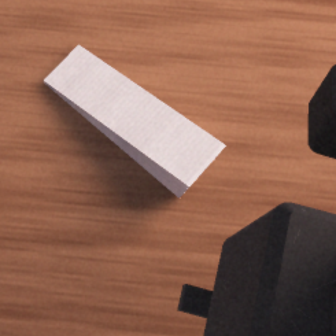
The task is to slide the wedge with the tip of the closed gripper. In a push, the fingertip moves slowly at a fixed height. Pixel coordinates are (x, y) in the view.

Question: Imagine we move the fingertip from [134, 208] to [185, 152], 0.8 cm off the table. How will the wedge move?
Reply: It slides, and turns counterclockwise by about 30° (seen from above).
